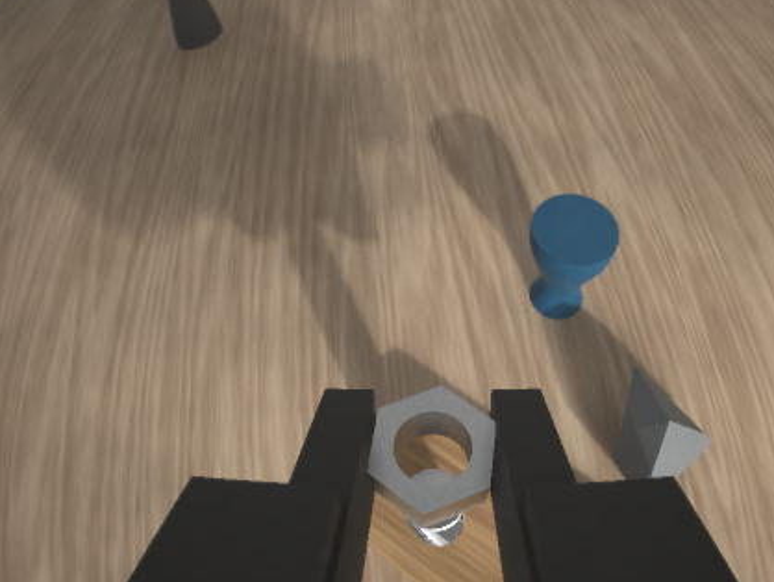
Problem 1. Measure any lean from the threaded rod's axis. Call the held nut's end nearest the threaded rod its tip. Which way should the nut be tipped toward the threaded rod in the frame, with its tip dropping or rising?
rising
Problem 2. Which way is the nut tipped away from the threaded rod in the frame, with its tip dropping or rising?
dropping
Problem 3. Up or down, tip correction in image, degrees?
Up 6°
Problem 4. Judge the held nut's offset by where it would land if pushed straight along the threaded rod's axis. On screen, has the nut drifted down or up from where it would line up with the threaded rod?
Up
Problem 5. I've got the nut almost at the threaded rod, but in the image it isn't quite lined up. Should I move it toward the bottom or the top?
bottom
